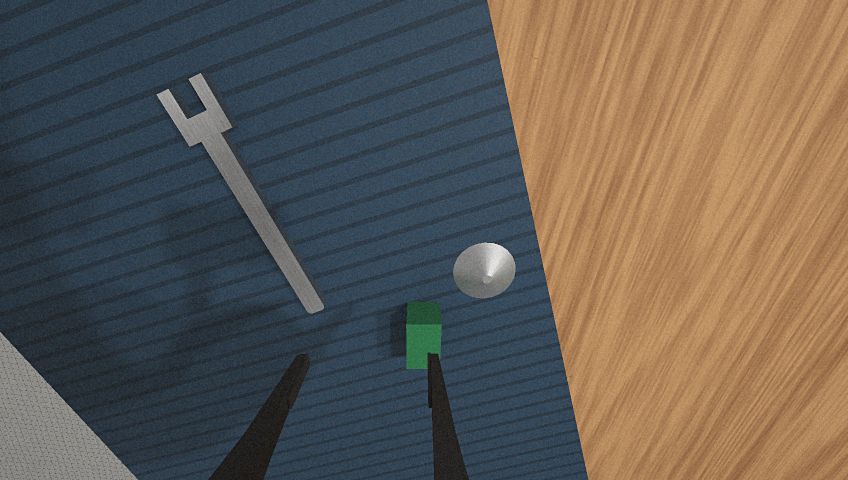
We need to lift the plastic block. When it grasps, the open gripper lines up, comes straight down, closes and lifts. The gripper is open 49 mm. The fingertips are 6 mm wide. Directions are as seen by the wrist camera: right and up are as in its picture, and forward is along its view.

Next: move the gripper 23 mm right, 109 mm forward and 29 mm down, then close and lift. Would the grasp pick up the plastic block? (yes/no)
yes
